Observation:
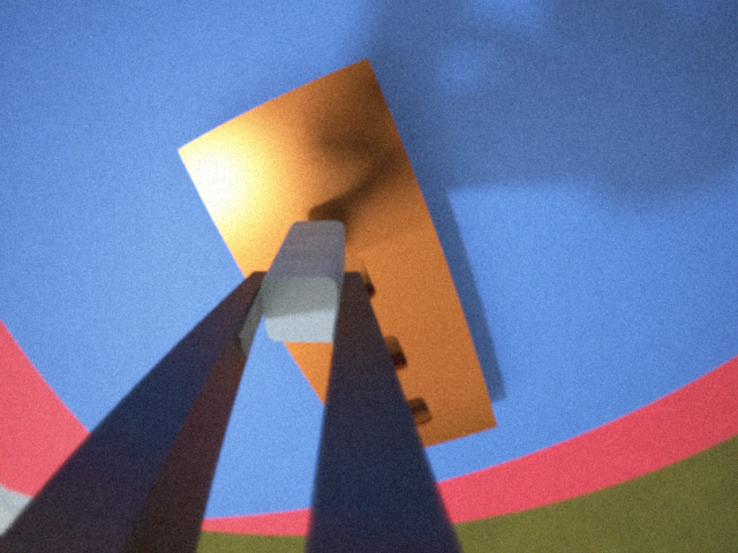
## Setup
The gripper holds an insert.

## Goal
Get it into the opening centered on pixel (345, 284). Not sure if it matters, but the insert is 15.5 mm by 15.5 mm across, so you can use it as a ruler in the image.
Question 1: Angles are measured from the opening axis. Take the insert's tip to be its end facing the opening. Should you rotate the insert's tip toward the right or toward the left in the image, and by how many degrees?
Toward the right, 2°
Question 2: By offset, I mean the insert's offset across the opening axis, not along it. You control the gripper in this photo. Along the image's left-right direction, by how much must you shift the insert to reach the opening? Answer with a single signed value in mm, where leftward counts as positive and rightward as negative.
-10.8 mm
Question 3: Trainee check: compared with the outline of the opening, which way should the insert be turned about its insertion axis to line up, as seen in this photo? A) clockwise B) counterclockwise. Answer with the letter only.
B
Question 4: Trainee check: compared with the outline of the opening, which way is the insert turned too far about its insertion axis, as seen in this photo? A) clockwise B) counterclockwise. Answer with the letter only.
A
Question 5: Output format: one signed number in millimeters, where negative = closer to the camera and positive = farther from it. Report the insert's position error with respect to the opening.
-13.9
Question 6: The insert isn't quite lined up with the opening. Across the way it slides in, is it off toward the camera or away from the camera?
toward
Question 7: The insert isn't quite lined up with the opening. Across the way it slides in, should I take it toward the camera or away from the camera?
away
